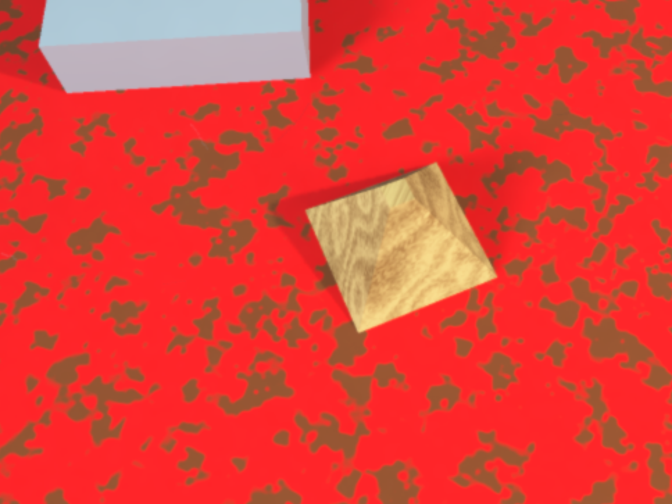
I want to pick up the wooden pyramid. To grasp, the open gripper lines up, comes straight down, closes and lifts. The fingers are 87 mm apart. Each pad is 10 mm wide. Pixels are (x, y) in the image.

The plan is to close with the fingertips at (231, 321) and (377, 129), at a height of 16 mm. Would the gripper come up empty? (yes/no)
yes
